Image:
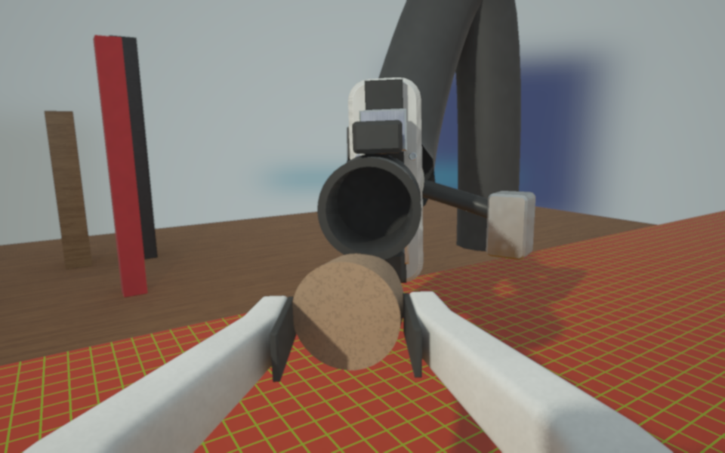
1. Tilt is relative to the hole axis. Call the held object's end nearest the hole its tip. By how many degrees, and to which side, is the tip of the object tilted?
9° to the right
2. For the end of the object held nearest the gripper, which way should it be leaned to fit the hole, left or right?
right
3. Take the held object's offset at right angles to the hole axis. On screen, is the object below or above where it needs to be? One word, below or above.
below
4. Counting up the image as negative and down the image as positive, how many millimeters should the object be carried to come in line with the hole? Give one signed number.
-25.7 mm
